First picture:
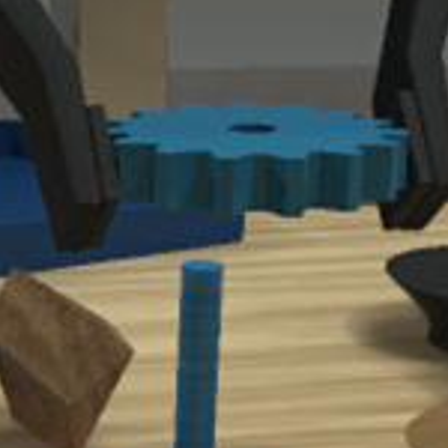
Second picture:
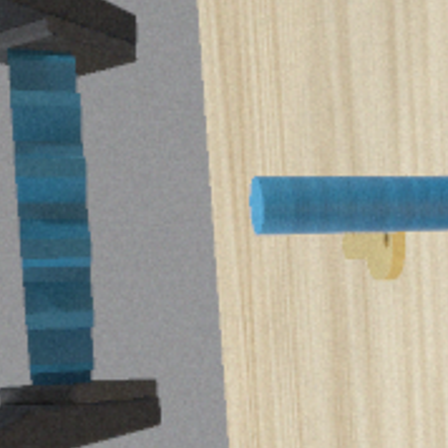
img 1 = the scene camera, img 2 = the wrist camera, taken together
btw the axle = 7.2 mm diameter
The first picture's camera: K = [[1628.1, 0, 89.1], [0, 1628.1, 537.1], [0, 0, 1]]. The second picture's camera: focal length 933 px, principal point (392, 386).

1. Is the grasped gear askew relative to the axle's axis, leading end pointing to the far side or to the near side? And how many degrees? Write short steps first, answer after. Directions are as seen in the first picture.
If it were straight, the grasped gear would be seen about 78° from end-on
It's seen about 78° from end-on
Its rear end leans 78 - 78 = 0°
So: 0°
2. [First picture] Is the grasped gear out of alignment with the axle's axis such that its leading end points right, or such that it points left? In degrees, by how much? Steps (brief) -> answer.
Leading end at (249, 182)
10 mm back along its center line: (251, 114)
If it were straight, that would be at (252, 114)
The difference has a component of 1.1 px left
At about 6.87 px/mm, that's 1.1 / 6.87 = 0.2 mm
Its rear end leans asin(0.2 / 10) = 1° that way, so its leading end points right
So: 1° right
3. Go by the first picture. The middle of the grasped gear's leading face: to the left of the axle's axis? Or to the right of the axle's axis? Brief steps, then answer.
Leading end at (249, 182), axle at (202, 264)
Gap along the axis ≈ 19.3 mm
Pushed straight on, it lands at (241, 308)
Its miss has a component of 41.4 px right
Scale that way ≈ 6.24 px/mm
Offset = 41.4 / 6.24 = 6.6 mm
So: Right
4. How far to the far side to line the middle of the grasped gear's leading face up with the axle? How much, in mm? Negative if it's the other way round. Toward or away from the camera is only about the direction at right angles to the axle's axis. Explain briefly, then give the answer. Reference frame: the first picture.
The first picture: leading end at (249, 182), axle at (202, 264)
The second picture: leading end at (80, 222), axle at (256, 205)
Let g be the gap along the axis, d the offset away from the first picture's camera, and s the offset to the right in the first picture
s ≈ 6.6 mm
In the first picture it looks 12.3 mm out along the axis: 0.97 g + 0.25 d = 12.3
In the second picture it looks 24.7 mm out along the axis: 0.97 g - 0.22 d + 0.04 s = 24.7
Solving: g = 19.3 mm, d = -25.8 mm
So: +25.8
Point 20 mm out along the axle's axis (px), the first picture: (208, 144)
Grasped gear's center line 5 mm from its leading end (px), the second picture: (42, 222)
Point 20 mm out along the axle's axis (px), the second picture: (84, 207)
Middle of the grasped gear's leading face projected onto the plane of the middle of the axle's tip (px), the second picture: (216, 219)
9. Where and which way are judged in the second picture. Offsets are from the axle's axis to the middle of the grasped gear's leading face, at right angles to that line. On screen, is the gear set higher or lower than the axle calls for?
lower
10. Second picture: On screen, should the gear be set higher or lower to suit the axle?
higher
